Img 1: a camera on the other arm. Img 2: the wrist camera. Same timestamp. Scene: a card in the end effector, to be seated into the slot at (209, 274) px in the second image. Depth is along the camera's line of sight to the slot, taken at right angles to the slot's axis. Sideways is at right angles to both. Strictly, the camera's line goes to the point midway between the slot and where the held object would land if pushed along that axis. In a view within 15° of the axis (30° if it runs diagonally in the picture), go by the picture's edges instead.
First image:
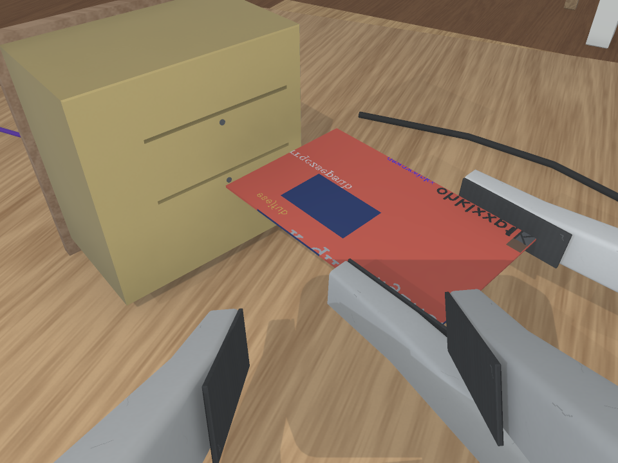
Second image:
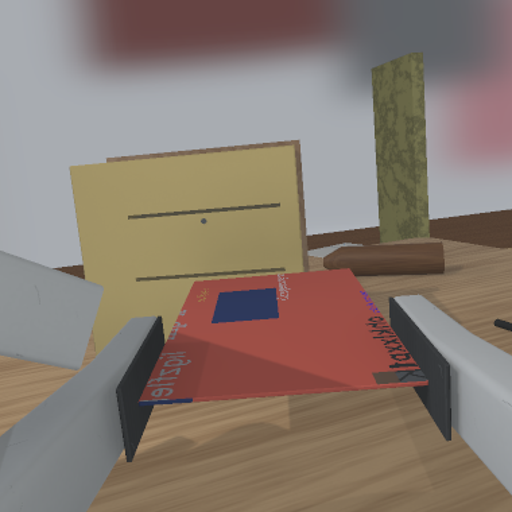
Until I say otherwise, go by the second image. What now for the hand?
Tilt the card's back end 3° left, pivoting on its leading end. Move the card 22.3 mm left and 0.8 mm down in the image. Then guide it straight in.
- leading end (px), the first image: [284, 155]
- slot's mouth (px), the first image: [227, 171]
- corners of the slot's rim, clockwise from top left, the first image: [160, 200], [286, 143], [286, 146], [161, 203]
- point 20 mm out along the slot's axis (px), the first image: [262, 197]
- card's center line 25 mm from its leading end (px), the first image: [333, 186]
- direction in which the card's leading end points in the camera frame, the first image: [-0.69, -0.50, 0.52]
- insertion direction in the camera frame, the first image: [-0.65, -0.49, 0.57]
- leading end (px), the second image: [271, 276]
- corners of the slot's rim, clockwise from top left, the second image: [138, 277], [282, 267], [282, 271], [138, 281]
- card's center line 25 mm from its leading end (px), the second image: [273, 297]
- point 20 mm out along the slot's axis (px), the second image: [200, 288]
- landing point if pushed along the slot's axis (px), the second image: [271, 273]
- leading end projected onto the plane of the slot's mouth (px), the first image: [278, 151]
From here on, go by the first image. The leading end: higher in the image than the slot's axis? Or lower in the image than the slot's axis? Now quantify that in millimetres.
higher, 16.2 mm
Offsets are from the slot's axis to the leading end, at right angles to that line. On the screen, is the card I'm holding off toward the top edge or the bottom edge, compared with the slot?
top
